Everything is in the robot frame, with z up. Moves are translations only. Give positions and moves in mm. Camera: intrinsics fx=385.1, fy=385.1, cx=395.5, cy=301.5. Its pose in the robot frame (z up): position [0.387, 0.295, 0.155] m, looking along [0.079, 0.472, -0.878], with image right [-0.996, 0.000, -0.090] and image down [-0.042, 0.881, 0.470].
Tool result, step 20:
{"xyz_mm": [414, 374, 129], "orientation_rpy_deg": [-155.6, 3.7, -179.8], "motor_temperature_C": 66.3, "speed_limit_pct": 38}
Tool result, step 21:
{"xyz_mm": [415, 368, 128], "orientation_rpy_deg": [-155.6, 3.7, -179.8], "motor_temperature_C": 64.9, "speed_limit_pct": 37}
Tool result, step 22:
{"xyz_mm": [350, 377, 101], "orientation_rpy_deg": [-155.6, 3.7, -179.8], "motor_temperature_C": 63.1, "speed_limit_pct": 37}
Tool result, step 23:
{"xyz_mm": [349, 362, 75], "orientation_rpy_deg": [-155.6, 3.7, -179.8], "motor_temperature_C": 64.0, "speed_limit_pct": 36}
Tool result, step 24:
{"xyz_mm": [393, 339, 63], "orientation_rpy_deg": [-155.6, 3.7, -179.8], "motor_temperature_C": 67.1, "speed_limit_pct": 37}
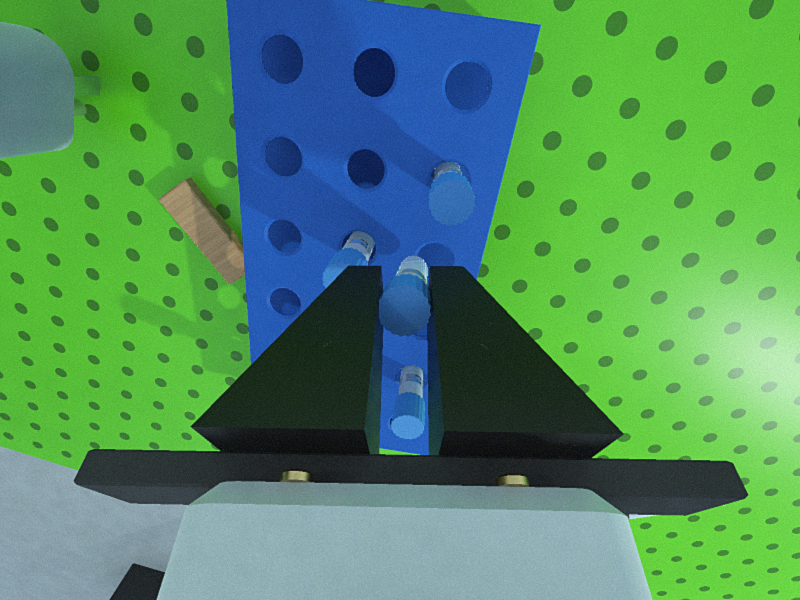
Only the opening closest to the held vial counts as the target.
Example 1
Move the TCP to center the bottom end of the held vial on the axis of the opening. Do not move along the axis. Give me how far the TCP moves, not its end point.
[-7, -1, 0]

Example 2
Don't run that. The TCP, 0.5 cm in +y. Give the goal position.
[393, 344, 63]

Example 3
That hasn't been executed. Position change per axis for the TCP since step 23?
[44, -23, -12]
